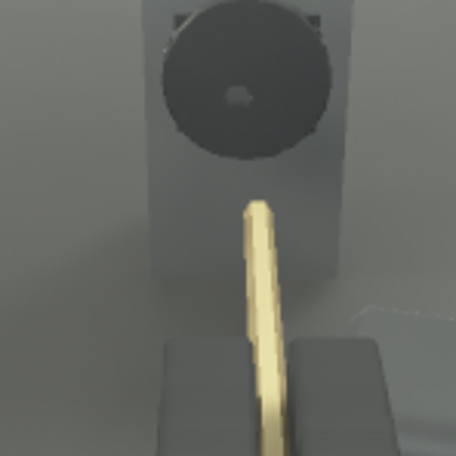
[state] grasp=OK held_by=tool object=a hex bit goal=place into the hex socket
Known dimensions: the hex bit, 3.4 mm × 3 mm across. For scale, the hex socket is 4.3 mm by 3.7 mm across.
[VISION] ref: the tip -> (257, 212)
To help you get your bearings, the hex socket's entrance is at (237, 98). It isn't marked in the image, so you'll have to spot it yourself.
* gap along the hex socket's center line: 39.5 mm
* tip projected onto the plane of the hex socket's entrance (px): (254, 98)
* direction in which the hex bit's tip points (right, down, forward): [0.00, -0.54, 0.84]
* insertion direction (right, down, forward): [0.01, -0.53, 0.85]
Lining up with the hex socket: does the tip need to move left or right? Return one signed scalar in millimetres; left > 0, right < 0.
2.6
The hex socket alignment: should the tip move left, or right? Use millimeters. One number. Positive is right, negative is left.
-2.6
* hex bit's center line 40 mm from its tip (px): (269, 398)
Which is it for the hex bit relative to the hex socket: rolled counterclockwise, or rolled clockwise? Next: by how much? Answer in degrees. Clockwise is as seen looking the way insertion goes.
Unclear from this view: probably between 11° clockwise and 22° counterclockwise. A closer look or another angle would help.
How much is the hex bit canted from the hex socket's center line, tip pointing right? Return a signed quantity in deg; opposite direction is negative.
-1
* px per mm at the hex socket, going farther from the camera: 6.4
